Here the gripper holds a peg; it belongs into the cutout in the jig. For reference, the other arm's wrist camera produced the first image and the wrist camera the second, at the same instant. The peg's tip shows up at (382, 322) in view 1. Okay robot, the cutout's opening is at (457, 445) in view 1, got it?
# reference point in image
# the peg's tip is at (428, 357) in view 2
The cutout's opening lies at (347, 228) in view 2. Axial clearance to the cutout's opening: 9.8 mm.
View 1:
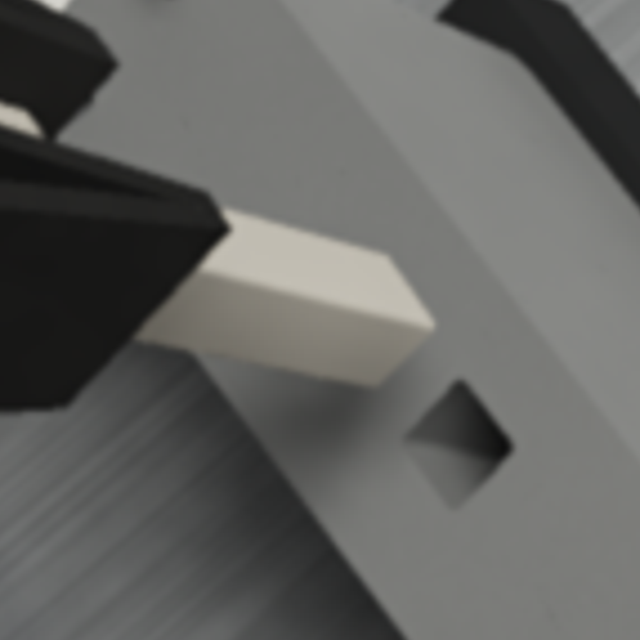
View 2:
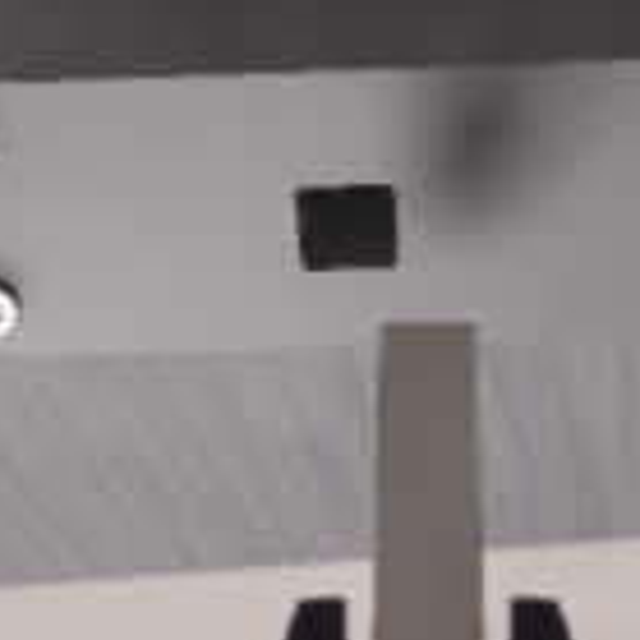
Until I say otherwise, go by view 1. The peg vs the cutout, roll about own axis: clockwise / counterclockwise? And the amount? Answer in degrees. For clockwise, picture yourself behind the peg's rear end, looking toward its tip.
Clockwise, 2 degrees
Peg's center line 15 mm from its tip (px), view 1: (252, 290)
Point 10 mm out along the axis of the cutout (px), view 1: (381, 431)
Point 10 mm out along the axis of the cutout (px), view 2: (343, 303)
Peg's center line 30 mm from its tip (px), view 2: (428, 629)
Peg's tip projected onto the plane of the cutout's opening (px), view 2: (428, 282)
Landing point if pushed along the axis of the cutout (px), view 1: (457, 341)
